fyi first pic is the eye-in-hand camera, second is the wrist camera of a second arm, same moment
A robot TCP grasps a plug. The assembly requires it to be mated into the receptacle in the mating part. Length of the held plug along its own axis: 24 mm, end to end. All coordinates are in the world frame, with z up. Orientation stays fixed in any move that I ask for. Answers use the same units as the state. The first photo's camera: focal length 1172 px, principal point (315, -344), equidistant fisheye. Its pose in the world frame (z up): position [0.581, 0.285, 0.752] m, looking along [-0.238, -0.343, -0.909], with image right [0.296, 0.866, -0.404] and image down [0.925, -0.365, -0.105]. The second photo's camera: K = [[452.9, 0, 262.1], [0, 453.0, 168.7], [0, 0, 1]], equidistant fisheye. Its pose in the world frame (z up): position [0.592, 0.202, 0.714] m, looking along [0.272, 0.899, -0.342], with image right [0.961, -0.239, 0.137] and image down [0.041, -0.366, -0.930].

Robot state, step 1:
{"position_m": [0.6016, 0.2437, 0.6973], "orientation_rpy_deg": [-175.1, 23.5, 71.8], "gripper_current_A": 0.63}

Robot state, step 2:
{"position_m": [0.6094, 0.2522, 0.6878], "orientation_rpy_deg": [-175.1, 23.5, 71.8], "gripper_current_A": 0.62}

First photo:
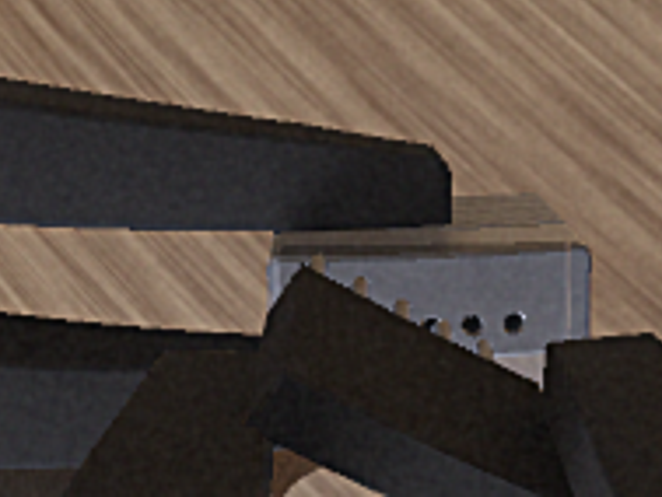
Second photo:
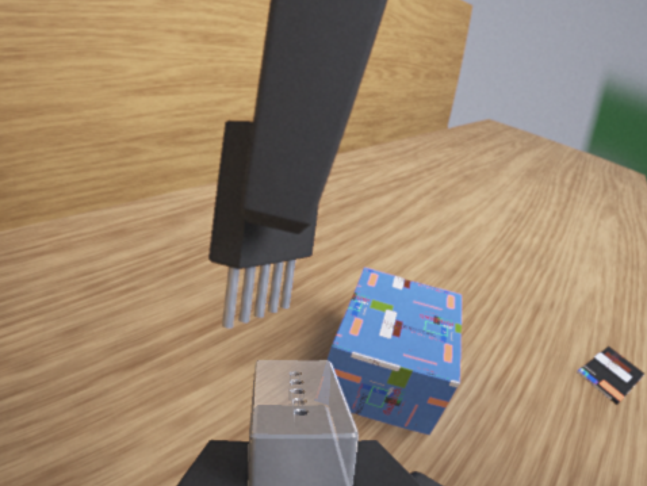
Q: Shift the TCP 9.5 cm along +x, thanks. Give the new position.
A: [0.7044, 0.2522, 0.6878]
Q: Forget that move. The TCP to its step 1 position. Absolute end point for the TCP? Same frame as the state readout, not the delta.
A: [0.6016, 0.2437, 0.6973]
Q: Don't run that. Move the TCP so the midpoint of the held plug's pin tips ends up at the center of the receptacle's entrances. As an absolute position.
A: [0.6161, 0.2483, 0.6758]
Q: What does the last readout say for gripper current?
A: 0.62 A
